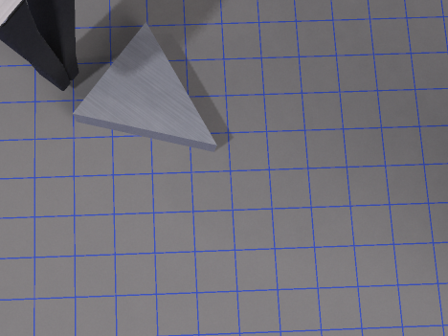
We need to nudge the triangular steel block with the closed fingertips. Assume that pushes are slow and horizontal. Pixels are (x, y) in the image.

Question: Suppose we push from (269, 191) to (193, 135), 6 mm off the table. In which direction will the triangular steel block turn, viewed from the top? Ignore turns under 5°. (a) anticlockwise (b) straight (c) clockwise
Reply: b
